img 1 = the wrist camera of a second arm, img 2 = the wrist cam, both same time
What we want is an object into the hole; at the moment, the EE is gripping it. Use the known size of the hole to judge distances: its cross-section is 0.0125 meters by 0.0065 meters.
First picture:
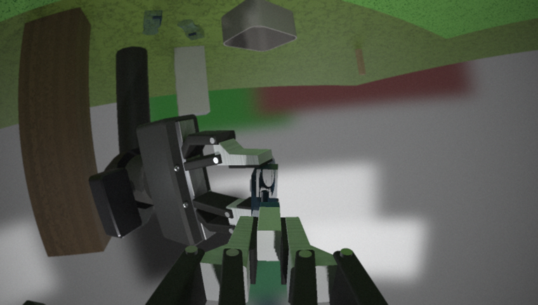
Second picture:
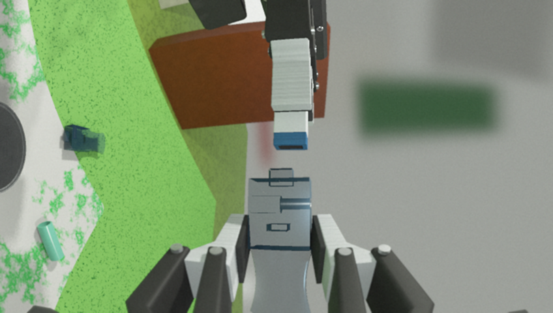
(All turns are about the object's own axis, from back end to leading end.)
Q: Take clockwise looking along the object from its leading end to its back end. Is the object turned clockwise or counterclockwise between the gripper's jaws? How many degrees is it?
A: Clockwise, 10.0°
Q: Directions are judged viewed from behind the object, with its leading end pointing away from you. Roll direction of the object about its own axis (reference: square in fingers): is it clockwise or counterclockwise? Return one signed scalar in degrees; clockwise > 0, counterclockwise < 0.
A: -10.0
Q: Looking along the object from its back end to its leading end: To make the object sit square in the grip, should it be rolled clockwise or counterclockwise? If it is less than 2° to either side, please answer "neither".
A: Clockwise
